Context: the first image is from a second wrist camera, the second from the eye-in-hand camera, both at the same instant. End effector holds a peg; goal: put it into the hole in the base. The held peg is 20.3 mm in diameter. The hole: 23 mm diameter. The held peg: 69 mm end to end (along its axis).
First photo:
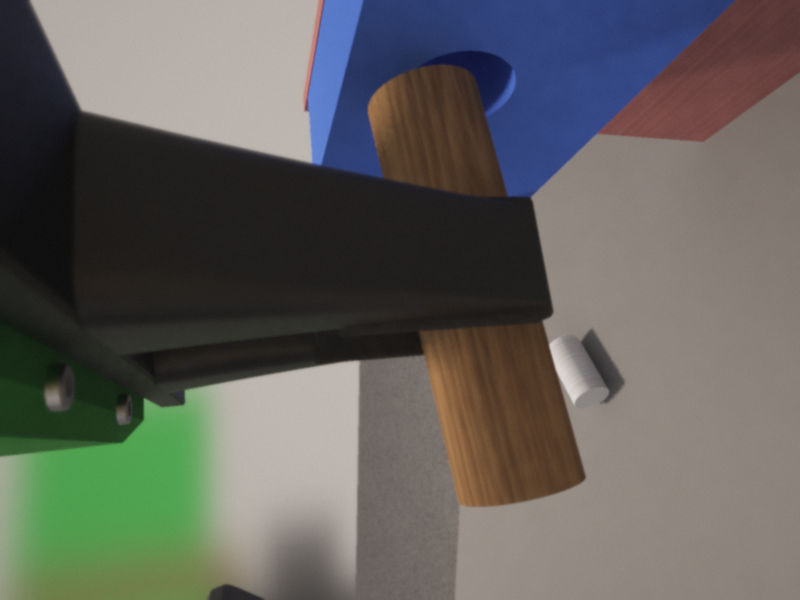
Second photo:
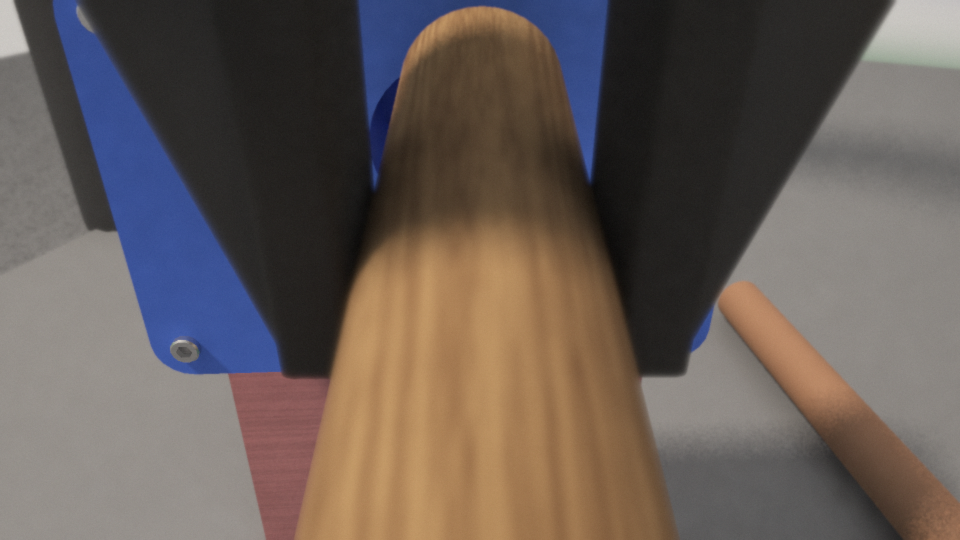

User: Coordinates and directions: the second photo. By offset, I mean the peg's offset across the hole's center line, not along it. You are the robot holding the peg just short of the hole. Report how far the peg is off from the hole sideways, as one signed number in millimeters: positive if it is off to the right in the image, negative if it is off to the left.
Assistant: +4.6 mm
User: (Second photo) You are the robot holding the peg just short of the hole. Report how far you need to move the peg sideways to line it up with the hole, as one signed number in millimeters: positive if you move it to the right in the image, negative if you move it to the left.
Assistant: -4.6 mm
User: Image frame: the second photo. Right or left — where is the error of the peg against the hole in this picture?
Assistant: Right
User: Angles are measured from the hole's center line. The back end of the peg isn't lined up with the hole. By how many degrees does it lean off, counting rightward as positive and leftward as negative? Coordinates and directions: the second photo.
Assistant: -4°
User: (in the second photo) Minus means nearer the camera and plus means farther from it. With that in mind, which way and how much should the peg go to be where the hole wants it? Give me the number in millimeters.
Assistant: +8.4 mm
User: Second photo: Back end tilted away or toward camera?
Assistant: away
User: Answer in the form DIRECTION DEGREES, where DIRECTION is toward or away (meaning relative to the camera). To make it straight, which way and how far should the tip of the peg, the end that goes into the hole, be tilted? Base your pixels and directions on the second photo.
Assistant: away 7
